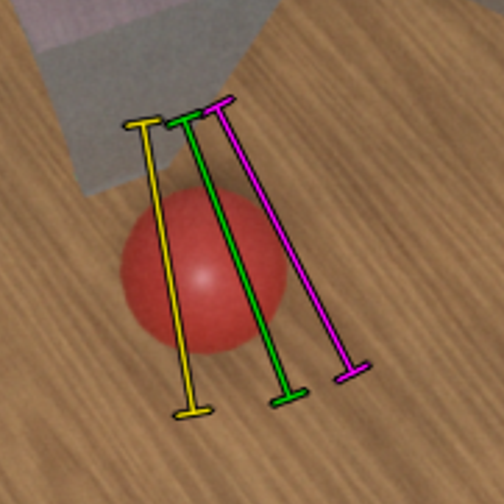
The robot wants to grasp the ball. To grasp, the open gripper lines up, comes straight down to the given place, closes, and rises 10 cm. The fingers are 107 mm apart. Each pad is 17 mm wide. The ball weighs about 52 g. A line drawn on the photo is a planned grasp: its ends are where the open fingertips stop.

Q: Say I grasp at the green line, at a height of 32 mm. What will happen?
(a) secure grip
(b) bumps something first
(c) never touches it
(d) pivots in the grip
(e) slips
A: a
